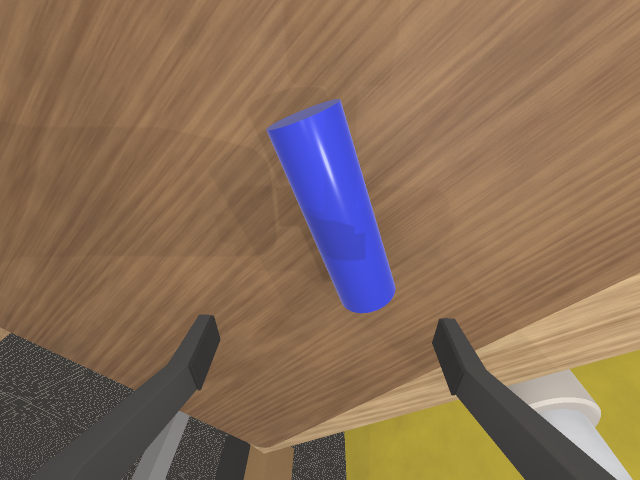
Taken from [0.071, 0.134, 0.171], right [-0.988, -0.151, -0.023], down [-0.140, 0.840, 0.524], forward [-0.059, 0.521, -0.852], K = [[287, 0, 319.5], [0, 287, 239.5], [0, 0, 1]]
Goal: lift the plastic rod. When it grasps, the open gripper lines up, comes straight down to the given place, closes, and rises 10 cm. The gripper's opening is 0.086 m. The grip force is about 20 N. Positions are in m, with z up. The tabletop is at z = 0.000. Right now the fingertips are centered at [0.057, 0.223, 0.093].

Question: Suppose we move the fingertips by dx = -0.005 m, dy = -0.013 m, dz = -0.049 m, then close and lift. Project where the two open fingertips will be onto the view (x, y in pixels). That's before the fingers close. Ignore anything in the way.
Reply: [256, 238] and [422, 239]

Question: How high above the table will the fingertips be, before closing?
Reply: 0.044 m

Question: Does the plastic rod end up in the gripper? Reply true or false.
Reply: false

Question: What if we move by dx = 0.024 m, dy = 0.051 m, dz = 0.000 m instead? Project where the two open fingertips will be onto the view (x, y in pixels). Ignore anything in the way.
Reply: [170, 392] and [348, 395]

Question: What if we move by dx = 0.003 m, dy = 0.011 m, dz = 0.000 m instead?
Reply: [212, 344] and [419, 347]

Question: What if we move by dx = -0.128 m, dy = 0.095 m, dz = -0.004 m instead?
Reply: [437, 454] and [581, 457]
